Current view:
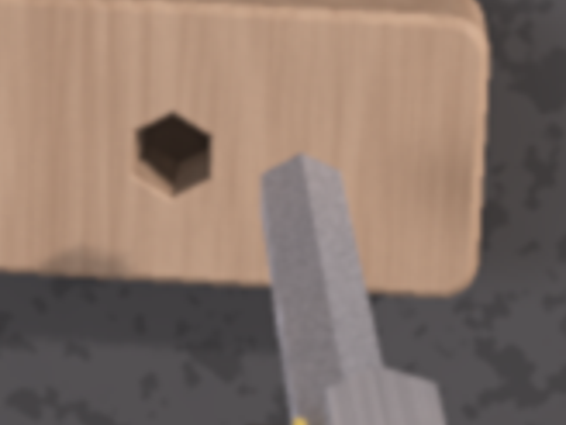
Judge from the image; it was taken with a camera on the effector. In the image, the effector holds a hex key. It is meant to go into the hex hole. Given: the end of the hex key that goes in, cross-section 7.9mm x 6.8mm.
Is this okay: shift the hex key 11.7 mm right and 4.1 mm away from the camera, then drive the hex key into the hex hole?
Not yet. That move goes the wrong way. Tilt the hex key's rear end 10 degrees left and 11 degrees towards the camera, pivoting on its tip. Shift the hex key 11.7 mm left and 4.1 mm away from the camera. Then slide it straight in.
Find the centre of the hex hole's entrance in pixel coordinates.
(171, 156)
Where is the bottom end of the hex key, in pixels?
(299, 188)
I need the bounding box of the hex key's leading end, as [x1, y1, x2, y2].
[265, 156, 334, 220]
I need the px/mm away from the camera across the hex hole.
10.4
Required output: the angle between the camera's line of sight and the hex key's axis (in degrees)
35 degrees
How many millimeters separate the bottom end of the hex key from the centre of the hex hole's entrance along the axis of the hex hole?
12.6 mm
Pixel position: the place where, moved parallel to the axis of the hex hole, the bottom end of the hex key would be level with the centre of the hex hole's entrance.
(304, 138)
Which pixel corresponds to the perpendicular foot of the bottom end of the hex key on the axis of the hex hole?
(157, 207)
